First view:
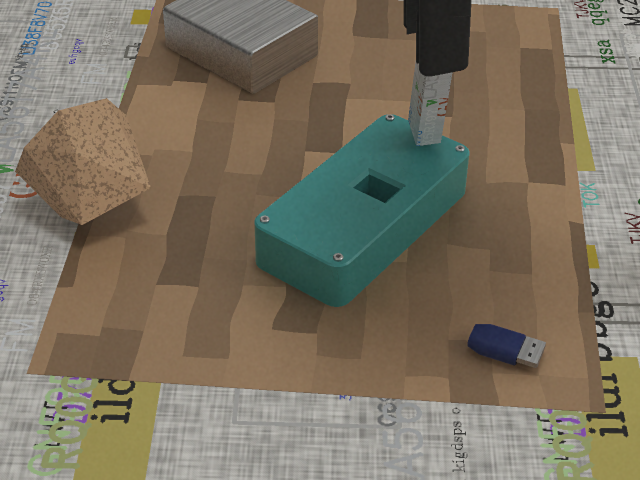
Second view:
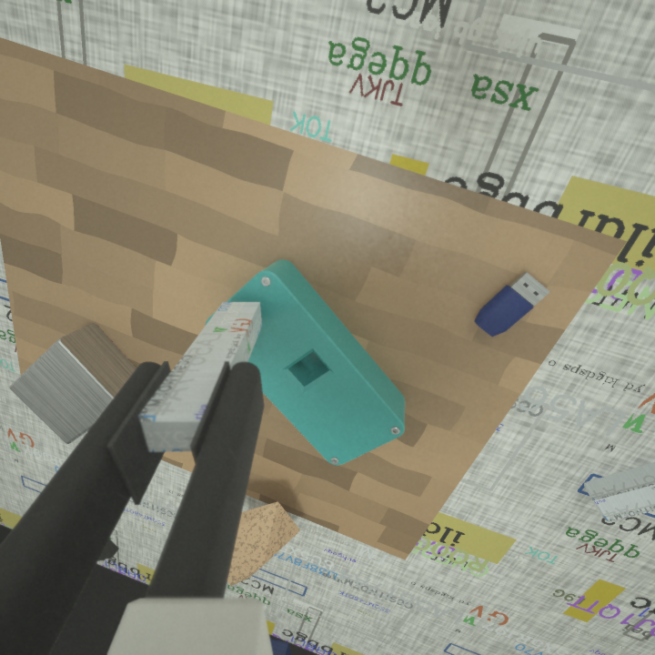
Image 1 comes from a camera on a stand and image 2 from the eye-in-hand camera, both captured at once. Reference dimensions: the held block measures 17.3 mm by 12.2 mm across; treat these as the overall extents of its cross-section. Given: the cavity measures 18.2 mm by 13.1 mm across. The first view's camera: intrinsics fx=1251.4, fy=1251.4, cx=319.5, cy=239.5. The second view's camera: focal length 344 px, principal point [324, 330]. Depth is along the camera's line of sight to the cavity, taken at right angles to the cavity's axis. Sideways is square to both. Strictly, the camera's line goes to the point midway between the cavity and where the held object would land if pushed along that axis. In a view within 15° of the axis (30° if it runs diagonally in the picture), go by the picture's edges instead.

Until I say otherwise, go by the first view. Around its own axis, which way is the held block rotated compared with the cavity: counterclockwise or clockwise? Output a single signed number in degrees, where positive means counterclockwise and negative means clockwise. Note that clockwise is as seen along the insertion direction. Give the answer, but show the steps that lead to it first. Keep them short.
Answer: Across its leading end, its midline runs from [413, 133] to [434, 131]
Matched to the cavity, that would run from [418, 138] to [429, 126]
So it's rolled about 41° clockwise
So: -41
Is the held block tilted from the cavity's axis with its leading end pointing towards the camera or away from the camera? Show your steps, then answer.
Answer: Leading end at [424, 132]
30 mm back along its center line: [430, 90]
If it were straight, that would be at [428, 81]
The difference has a component of 7.6 px towards the camera
At about 1.2 px/mm, that's 7.6 / 1.2 = 6.3 mm
Its back end leans asin(6.3 / 30) = 12° that way, so its leading end points away from the camera
So: Away
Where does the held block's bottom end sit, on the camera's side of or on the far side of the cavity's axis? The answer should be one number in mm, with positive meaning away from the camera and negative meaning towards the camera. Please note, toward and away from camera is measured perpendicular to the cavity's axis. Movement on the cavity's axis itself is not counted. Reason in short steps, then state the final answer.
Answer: The first view: leading end at [424, 132], cavity at [376, 185]
The second view: leading end at [243, 313], cavity at [307, 371]
Let g be the gap along the axis, d the offset away from the first view's camera, and s the offset to the right in the first view
s ≈ 21.0 mm
In the first view it looks 26.9 mm out along the axis: 0.78 g + 0.63 d - 0.01 s = 26.9
In the second view it looks -40.3 mm across the axis (right is positive): -0.99 d - 0.13 s = -40.3
Solving: g = 4.1 mm, d = 37.9 mm
So: +37.9
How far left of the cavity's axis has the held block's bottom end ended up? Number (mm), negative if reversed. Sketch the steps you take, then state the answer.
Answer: Leading end at [424, 132], cavity at [376, 185]
Gap along the axis ≈ 4.4 mm
Pushed straight in, it lands at [423, 139]
Its miss has a component of 43.6 px right
Scale that way ≈ 2.07 px/mm
Offset = 43.6 / 2.07 = 21.1 mm
So: -21.1
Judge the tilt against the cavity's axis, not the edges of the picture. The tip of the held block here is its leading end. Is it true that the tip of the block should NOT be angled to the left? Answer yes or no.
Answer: yes
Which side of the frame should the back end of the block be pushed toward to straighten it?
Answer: Left
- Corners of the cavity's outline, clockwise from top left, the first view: [353, 184], [369, 171], [400, 185], [384, 199]
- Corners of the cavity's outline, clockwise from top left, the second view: [286, 370], [312, 353], [329, 372], [303, 388]
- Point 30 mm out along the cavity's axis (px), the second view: [289, 406]
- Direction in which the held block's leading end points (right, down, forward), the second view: [0.00, -0.43, 0.90]
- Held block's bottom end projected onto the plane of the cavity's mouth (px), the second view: [247, 310]
